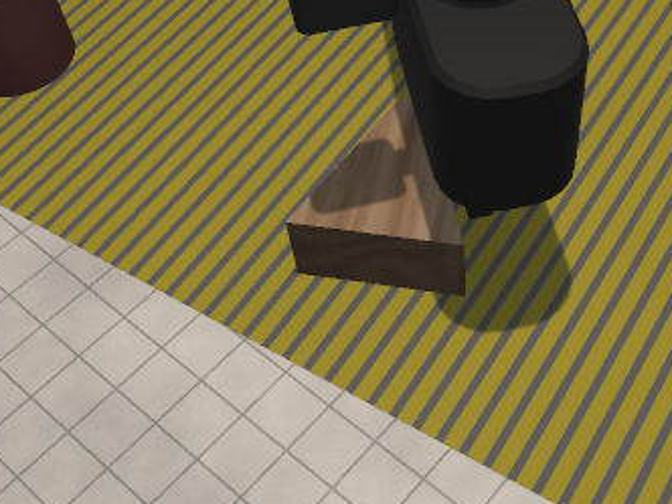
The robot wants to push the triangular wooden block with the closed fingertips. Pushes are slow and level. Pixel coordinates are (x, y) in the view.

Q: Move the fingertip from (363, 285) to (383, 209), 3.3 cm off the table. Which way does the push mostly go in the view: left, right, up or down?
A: up

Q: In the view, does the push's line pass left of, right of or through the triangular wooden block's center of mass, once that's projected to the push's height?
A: Through it

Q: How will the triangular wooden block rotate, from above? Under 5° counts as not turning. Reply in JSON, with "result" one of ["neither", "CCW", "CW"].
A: {"result": "neither"}
